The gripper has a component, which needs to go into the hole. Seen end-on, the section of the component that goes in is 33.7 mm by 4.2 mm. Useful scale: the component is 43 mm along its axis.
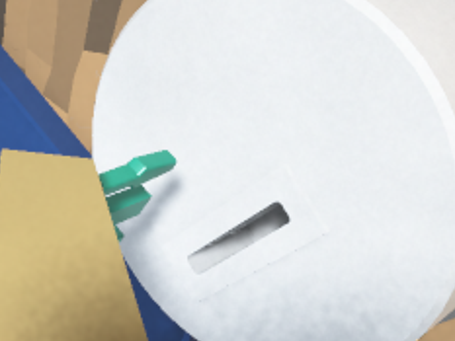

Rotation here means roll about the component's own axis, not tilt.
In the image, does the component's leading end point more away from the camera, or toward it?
away
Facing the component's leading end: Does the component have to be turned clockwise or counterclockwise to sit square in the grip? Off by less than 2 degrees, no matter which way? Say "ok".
clockwise
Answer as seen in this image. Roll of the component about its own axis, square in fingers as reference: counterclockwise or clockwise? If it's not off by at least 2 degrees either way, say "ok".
clockwise
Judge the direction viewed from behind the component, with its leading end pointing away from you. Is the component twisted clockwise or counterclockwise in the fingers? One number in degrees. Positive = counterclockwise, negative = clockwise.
-13.3
